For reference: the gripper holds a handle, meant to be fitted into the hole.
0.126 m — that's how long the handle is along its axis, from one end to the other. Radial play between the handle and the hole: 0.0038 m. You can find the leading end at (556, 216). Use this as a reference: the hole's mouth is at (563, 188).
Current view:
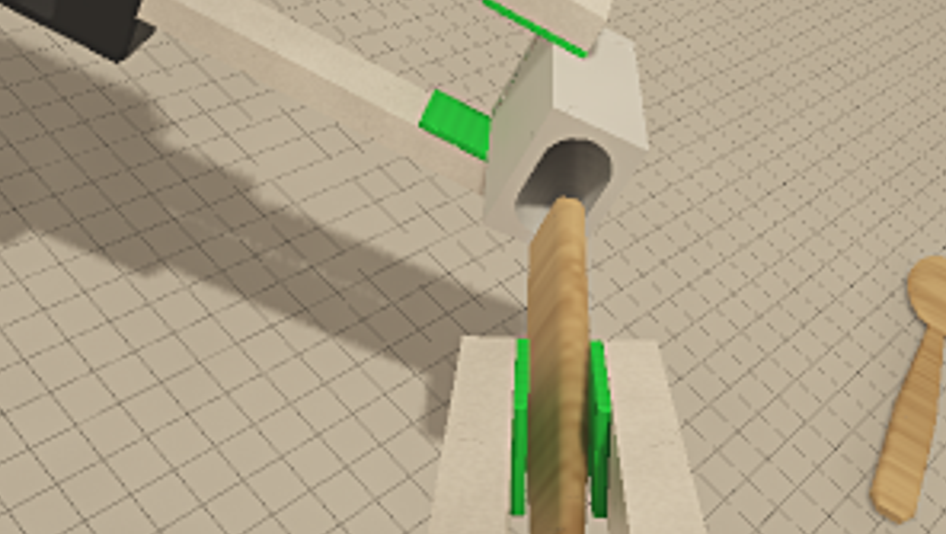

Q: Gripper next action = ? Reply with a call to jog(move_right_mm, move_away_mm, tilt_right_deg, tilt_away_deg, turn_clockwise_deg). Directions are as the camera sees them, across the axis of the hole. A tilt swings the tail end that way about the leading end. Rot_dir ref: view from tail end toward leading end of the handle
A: jog(1.2, 0.8, 0, 0, 0)

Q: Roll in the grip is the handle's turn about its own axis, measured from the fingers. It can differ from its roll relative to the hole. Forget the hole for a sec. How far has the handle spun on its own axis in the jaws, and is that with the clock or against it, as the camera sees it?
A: 26.1 degrees with the clock

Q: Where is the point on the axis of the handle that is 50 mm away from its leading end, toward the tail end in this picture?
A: (557, 442)

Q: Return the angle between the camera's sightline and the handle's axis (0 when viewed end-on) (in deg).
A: 35.1°

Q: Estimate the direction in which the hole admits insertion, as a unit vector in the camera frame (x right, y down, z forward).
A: [0.01, -0.58, 0.82]

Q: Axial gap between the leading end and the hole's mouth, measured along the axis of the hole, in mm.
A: 9.2 mm

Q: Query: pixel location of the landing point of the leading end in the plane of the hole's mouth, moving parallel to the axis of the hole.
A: (556, 185)

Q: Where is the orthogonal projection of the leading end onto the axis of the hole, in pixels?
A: (563, 220)
